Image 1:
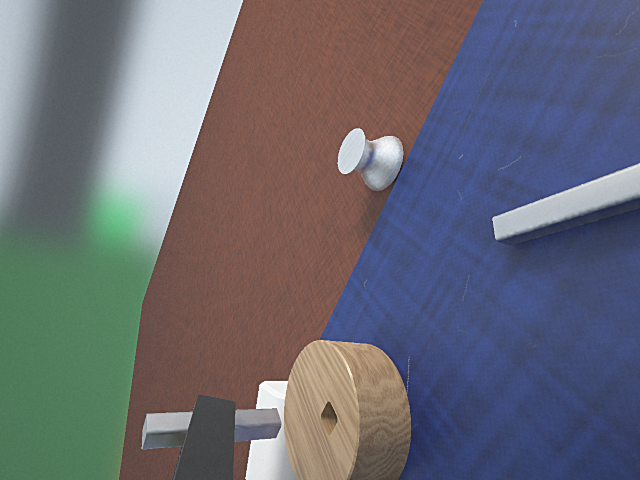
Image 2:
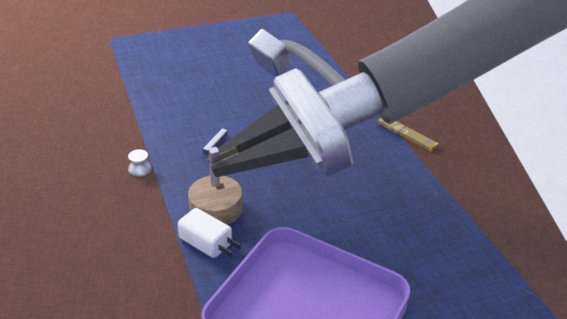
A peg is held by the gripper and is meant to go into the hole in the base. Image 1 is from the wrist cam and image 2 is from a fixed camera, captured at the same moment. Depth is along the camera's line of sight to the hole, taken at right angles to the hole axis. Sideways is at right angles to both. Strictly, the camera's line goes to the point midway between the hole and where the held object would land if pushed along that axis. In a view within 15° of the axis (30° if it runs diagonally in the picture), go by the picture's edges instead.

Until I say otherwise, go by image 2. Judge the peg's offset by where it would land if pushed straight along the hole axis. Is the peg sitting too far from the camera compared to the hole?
No
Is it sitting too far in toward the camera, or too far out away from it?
Too far in toward the camera
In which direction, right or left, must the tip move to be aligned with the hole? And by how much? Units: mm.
Right, 5 mm
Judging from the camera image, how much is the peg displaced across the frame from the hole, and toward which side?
5 mm toward the left
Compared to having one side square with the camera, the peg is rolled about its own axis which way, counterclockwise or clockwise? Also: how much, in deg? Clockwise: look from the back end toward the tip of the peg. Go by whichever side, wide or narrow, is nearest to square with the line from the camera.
Can't tell exactly from this view: somewhere between 0° and 47° counterclockwise. A closer look or another angle would help.
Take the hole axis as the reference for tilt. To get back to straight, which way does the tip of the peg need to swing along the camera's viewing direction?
Toward the camera
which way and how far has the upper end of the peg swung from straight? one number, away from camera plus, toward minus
-2°
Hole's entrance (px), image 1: (328, 418)
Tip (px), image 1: (275, 423)
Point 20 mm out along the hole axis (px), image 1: (278, 419)
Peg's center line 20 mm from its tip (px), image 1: (222, 426)
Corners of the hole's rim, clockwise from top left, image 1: (328, 398), (338, 419), (328, 438), (319, 416)
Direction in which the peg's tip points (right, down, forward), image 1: [0.87, 0.17, 0.47]
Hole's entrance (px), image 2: (220, 186)
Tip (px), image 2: (215, 184)
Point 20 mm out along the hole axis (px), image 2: (219, 171)
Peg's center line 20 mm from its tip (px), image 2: (214, 169)
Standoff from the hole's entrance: 15 mm
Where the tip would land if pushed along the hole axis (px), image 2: (215, 194)
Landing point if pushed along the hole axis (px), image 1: (310, 421)
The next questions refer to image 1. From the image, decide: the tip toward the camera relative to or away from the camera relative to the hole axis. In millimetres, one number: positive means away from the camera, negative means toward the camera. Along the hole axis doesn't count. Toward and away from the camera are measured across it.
14
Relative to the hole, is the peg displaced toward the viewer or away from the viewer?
Away from the viewer
